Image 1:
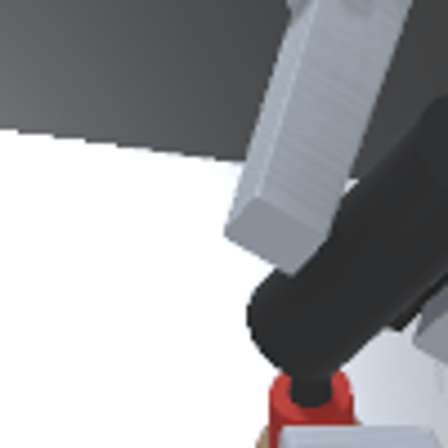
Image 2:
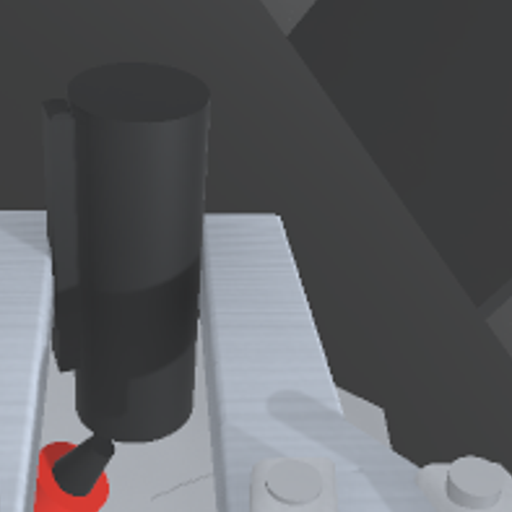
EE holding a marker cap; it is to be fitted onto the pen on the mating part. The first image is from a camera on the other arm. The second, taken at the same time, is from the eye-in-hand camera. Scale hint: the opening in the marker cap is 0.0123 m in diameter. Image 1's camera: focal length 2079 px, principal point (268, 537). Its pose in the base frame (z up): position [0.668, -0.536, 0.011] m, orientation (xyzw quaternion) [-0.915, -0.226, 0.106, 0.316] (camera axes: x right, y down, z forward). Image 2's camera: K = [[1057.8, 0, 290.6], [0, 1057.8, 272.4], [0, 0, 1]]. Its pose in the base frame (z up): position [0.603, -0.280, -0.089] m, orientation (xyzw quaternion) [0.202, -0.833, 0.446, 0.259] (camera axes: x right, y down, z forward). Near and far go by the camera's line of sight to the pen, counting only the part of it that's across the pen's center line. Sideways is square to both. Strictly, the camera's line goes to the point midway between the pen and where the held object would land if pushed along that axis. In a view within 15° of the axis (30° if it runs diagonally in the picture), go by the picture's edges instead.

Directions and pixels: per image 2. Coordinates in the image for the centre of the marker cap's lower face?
(134, 404)
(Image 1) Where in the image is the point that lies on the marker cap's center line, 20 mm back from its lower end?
(376, 251)
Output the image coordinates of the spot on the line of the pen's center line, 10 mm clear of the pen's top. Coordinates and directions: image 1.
(305, 295)
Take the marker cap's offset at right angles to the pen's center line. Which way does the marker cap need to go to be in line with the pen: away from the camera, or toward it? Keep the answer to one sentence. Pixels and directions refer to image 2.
It needs to go toward the camera.
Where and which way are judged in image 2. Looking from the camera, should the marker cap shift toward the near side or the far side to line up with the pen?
Near side
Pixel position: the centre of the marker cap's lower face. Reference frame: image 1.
(297, 328)
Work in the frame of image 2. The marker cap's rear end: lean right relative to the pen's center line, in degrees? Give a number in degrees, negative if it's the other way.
-30.6
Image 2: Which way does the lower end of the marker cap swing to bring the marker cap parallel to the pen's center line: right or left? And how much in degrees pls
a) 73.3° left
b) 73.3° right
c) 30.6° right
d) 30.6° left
d
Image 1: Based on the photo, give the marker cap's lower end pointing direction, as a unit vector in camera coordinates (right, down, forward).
[-0.44, 0.37, 0.82]
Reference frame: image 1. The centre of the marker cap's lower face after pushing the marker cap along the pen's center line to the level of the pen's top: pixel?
(299, 364)
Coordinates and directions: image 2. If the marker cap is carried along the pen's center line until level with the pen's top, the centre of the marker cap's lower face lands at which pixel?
(107, 433)
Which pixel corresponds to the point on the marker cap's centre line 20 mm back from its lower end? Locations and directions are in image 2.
(136, 270)
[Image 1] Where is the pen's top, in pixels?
(308, 352)
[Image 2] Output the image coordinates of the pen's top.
(102, 445)
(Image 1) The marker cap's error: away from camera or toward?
Toward the camera.
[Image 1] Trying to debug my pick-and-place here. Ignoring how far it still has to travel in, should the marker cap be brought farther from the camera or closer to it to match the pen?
Farther
